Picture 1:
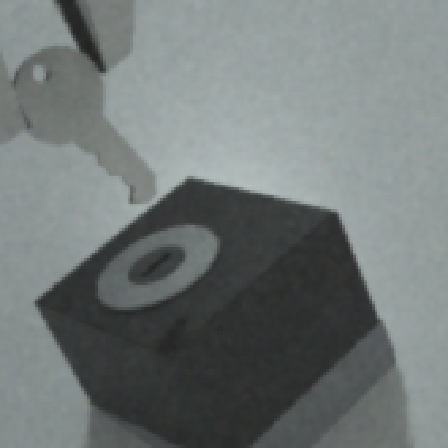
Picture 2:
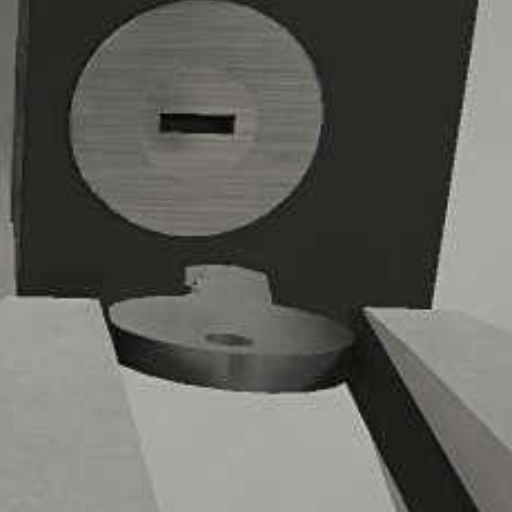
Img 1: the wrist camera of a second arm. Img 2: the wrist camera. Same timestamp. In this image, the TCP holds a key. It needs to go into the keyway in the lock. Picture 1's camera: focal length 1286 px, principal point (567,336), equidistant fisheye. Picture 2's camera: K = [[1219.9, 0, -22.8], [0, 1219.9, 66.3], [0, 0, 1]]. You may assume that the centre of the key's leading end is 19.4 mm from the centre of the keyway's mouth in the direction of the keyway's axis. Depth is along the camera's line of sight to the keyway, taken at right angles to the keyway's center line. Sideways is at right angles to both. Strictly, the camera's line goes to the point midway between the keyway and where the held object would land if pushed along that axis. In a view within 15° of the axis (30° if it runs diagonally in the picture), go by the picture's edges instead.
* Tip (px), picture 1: (151,199)
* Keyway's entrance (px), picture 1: (156,265)
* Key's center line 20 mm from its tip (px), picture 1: (89,131)
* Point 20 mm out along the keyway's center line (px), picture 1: (121,192)
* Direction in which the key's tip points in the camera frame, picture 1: [0.53, 0.67, 0.53]
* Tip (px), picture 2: (223,274)
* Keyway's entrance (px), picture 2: (197,123)
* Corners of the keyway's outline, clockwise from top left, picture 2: (160,112), (235,115), (233,134), (158,132)
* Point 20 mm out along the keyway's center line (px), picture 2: (226,189)
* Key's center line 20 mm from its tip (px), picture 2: (225,313)
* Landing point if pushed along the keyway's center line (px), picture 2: (195,201)
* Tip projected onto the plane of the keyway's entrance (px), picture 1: (184,271)
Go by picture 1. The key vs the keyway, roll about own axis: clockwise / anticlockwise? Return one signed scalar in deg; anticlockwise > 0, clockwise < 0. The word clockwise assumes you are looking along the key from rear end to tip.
0
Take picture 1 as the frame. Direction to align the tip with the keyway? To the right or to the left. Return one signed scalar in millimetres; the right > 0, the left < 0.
-5
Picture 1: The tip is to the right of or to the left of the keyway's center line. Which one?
Right
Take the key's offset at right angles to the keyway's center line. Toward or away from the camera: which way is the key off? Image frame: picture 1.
Toward the camera
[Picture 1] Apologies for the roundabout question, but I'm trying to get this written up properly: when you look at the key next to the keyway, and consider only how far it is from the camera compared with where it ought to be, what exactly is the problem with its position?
It's too close to the camera
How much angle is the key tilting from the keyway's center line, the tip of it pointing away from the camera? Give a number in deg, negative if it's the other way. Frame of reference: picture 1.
-10
